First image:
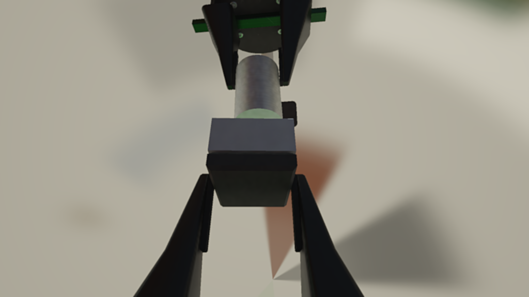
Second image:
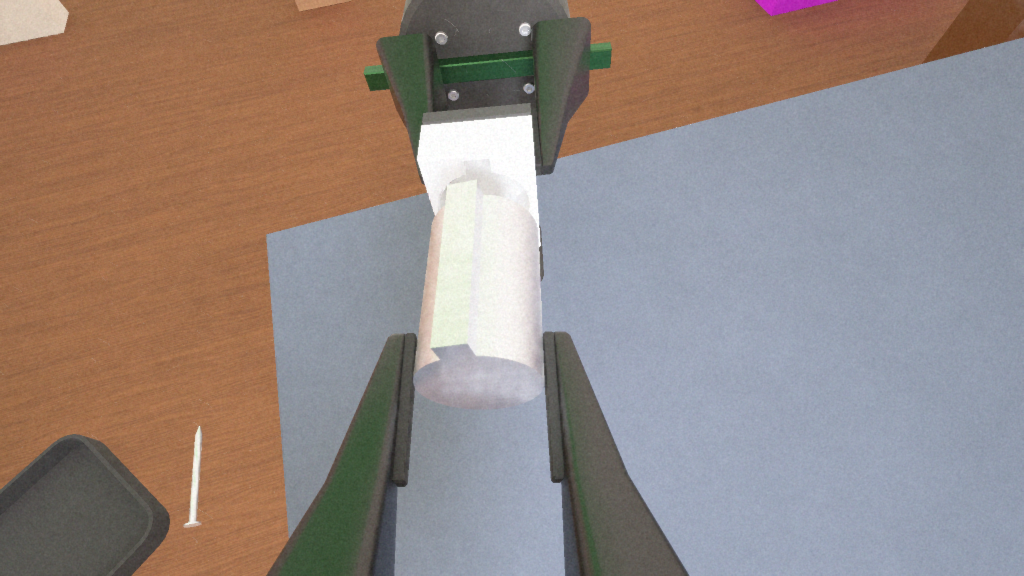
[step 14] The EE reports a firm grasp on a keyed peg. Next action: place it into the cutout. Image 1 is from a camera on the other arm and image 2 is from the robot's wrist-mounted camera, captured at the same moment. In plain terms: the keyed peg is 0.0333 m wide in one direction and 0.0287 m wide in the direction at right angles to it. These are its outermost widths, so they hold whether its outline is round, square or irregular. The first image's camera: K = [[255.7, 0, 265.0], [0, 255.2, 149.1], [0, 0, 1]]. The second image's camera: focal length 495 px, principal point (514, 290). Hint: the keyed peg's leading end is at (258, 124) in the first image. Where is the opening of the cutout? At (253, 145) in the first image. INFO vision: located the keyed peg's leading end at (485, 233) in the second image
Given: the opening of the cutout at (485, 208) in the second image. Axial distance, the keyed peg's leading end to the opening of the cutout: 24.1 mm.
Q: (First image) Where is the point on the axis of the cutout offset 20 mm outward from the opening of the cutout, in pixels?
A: (254, 113)

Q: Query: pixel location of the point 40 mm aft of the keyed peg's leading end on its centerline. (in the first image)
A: (257, 76)

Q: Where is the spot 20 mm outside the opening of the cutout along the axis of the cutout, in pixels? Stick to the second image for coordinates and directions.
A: (484, 256)

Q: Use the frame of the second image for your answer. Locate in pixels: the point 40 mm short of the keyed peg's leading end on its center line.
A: (479, 368)

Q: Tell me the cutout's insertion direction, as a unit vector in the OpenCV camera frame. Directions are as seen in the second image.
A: [-0.03, -0.82, 0.57]

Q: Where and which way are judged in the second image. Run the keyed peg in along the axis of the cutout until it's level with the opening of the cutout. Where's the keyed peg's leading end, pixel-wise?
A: (485, 172)

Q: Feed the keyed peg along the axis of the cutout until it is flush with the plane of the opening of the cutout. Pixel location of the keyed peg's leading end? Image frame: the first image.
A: (258, 160)

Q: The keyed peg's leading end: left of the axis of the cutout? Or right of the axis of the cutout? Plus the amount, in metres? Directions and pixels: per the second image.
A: right, 0.0001 m

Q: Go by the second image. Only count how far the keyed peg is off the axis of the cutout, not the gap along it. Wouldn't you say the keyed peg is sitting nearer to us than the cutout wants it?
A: Yes

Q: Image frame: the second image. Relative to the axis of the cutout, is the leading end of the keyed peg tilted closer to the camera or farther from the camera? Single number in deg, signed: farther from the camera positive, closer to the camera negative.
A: -1

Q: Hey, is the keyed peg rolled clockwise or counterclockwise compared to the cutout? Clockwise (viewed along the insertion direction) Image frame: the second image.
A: counterclockwise

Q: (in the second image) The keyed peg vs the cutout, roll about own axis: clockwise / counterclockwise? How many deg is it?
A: counterclockwise, 9 degrees
